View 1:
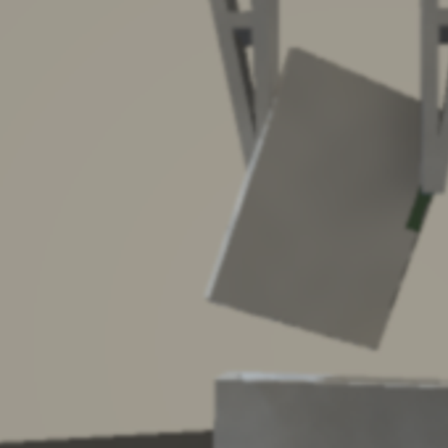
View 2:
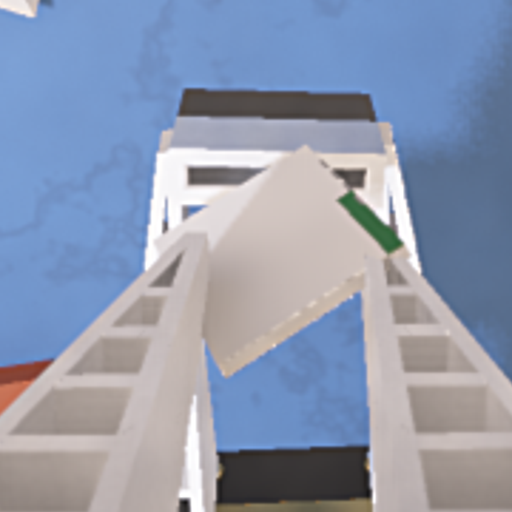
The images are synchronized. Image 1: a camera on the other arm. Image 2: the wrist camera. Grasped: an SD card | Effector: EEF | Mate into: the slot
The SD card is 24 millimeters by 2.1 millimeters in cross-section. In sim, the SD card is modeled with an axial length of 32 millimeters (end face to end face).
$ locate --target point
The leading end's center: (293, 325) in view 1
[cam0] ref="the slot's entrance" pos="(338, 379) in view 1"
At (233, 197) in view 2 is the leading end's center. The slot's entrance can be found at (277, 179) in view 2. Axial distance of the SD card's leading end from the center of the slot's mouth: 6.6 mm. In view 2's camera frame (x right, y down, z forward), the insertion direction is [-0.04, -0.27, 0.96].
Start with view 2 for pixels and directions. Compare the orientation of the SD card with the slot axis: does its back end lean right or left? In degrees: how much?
Right, 18°
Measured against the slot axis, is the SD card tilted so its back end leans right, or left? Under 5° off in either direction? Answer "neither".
Right
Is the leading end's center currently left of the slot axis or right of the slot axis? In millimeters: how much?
Left, 5.9 mm
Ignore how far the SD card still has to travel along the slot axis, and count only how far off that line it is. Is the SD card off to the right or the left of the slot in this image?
The left
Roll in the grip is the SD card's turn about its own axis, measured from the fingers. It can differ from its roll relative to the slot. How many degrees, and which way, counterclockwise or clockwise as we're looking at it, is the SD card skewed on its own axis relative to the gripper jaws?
26 degrees counterclockwise
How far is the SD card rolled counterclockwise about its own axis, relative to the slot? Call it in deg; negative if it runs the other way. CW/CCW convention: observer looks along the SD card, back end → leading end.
29
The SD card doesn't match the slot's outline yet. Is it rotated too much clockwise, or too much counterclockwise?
It's rotated too much counterclockwise.
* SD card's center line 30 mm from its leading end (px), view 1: (373, 99)
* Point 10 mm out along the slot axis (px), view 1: (340, 300)
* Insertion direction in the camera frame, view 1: [-0.03, 0.99, 0.10]
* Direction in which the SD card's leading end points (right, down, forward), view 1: [-0.34, 0.93, 0.11]
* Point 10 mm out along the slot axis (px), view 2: (277, 208)
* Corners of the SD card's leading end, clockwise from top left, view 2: (151, 240), (305, 143), (312, 156), (158, 252)
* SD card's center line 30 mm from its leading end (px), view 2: (310, 301)
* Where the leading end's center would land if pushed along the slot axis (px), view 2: (234, 178)
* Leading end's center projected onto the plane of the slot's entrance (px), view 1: (292, 377)
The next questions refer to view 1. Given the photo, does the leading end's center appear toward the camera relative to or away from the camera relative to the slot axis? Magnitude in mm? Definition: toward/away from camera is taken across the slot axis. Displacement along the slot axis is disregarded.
Away, 0.6 mm
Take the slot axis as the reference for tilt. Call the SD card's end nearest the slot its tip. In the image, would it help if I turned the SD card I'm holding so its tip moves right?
Yes
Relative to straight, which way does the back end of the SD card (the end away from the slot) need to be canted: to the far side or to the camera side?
Far side
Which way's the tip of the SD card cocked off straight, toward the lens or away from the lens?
Away
